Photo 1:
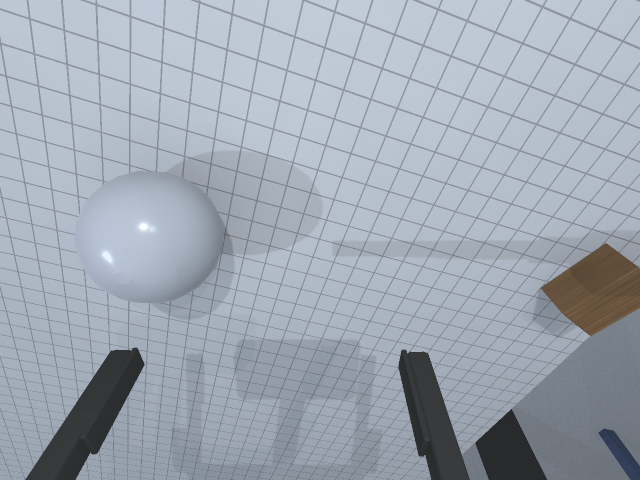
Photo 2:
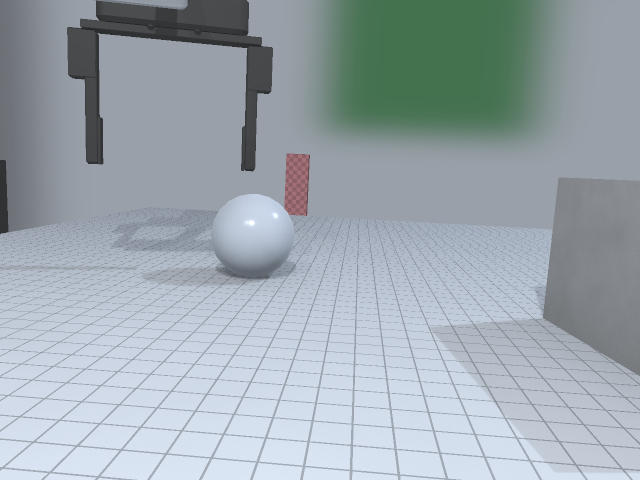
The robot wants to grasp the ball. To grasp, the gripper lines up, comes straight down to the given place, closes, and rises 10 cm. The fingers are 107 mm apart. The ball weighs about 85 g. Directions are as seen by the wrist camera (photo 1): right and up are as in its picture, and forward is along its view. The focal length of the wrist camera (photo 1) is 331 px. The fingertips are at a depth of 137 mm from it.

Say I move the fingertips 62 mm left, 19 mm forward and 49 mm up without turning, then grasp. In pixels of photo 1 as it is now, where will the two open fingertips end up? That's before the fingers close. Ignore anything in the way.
(33, 238) and (259, 239)

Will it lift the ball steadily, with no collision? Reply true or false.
true
